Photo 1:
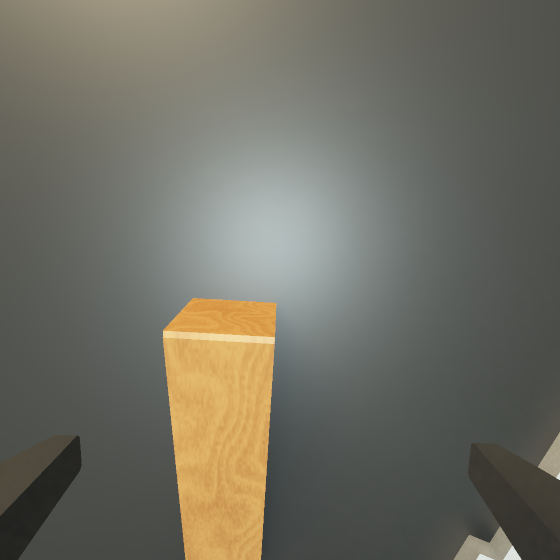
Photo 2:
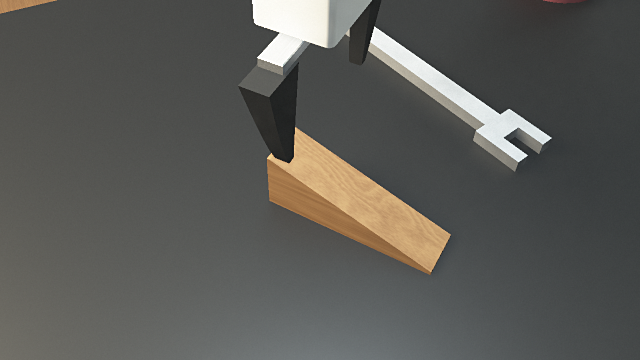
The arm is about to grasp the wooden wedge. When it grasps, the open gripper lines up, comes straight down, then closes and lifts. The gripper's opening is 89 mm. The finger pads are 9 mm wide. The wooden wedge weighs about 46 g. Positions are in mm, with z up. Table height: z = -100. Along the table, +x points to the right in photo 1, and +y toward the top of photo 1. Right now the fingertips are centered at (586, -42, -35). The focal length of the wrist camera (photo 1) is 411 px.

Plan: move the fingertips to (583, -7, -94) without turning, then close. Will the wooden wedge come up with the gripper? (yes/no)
no
